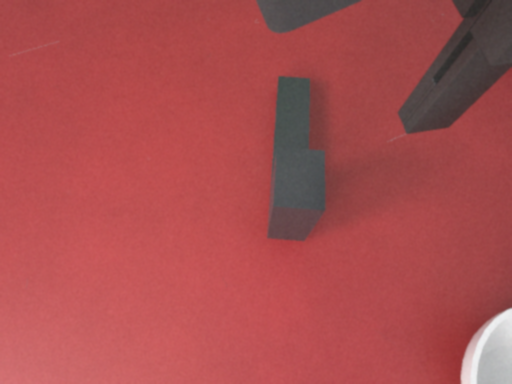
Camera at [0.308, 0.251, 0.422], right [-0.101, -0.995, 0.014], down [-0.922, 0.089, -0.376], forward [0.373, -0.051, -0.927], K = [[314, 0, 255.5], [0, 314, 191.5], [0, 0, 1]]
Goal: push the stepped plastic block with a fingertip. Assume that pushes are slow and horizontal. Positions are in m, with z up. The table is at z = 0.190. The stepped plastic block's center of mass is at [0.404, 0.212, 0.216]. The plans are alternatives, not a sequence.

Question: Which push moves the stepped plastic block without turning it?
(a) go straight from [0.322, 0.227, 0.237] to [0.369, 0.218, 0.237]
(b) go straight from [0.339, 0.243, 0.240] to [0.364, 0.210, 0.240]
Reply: (a)
